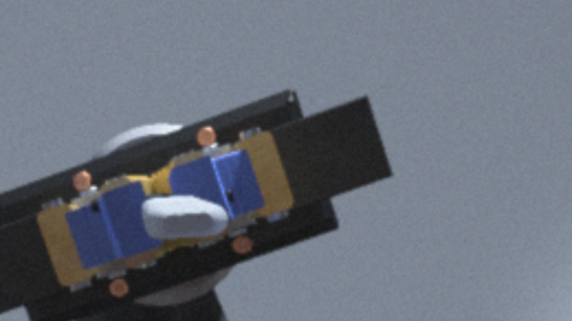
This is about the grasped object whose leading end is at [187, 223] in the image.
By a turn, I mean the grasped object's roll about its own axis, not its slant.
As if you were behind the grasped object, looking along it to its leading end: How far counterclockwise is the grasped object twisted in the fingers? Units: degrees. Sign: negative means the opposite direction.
16
